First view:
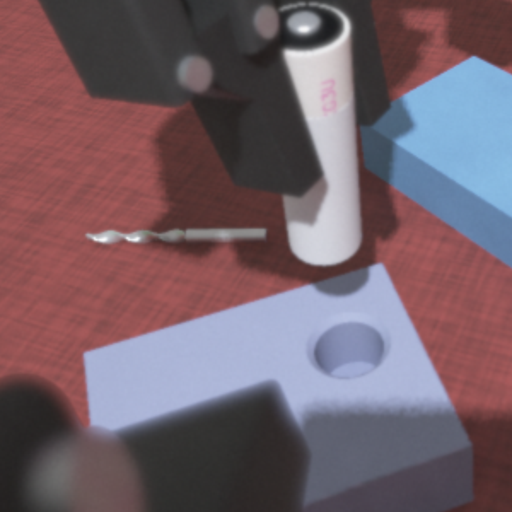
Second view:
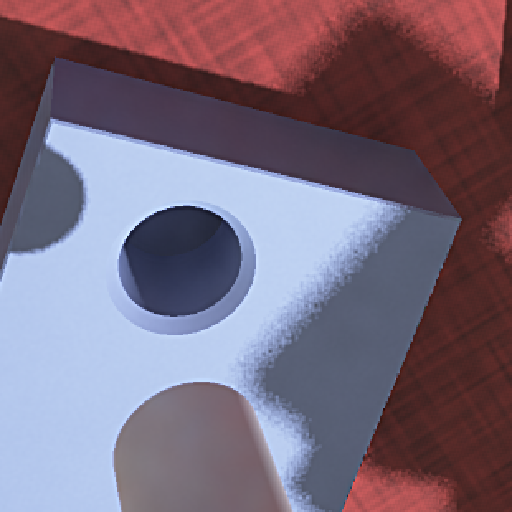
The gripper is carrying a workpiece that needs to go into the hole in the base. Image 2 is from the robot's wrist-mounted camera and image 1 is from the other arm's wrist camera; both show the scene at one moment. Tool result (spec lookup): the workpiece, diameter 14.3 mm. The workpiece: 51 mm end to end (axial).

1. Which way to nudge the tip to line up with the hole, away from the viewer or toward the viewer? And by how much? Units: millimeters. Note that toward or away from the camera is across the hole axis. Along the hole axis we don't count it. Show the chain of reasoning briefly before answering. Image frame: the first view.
The first view: tip at (325, 238), hole at (348, 344)
The second view: tip at (187, 444), hole at (181, 268)
Let g be the gap along the axis, d the offset away from the first view's camera, and s the offset to the right in the first view
s ≈ -1.1 mm
In the first view it looks 21.2 mm out along the axis: 0.64 g + 0.77 d = 21.2
In the second view it looks 15.9 mm out along the axis: 0.53 g - 0.5 d - 0.68 s = 15.9
Solving: g = 30.6 mm, d = 2.1 mm
=> 2.1 mm toward
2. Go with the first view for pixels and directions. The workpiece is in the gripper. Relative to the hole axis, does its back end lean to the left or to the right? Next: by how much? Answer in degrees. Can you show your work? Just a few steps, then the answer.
Tip at (325, 238)
50 mm back along its center line: (304, 26)
If it were straight, that would be at (288, 15)
The difference has a component of 13.9 px to the right
At about 6.27 px/mm, that's 13.9 / 6.27 = 2.2 mm
Its back end leans asin(2.2 / 50) = 3° that way, so its tip points to the left
=> 3° right
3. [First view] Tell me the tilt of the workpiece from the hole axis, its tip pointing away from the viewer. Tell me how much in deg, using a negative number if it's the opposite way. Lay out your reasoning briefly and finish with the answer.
Tip at (325, 238)
50 mm back along its center line: (304, 26)
If it were straight, that would be at (288, 15)
The difference has a component of 12.5 px toward the viewer
At about 3.06 px/mm, that's 12.5 / 3.06 = 4.1 mm
Its back end leans asin(4.1 / 50) = 5° that way, so its tip points away from the viewer
=> 5
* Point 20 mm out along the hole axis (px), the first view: (338, 281)
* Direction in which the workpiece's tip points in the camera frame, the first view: [0.00, 0.71, 0.71]
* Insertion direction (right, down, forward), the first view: [0.06, 0.76, 0.65]
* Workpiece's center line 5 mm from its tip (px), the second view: (197, 481)
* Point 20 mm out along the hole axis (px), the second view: (198, 371)
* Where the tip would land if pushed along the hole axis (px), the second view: (163, 270)
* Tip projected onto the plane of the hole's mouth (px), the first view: (342, 338)
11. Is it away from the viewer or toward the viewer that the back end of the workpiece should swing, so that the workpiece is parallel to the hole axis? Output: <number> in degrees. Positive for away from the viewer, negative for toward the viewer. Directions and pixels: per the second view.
-1
